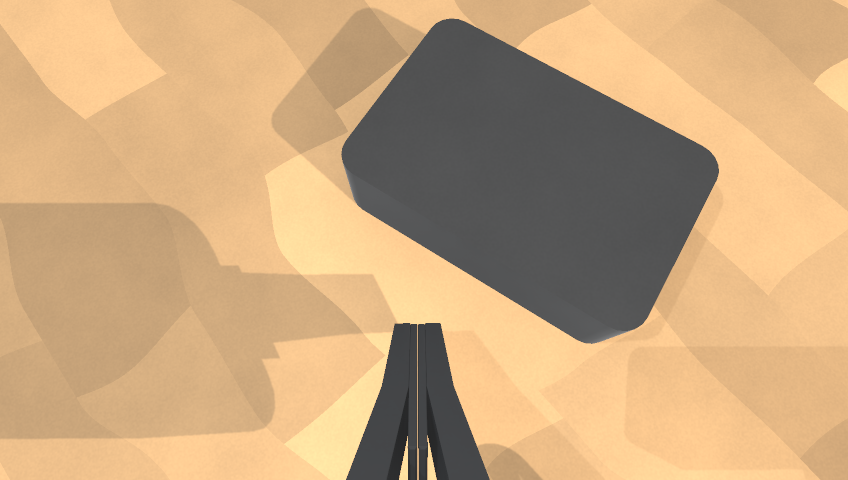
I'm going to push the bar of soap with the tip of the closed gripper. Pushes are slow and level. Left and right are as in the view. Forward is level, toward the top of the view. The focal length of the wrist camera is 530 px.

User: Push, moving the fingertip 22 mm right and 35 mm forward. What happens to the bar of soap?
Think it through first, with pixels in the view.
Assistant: The push goes from (417, 343) to (495, 220).
In the view, it goes mostly up.
The center of mass is at (520, 180).
The push's line passes through the center of mass.
Pushing up, through the center of mass, slides it with almost no turn.
Answer: It slides along with almost no turn.
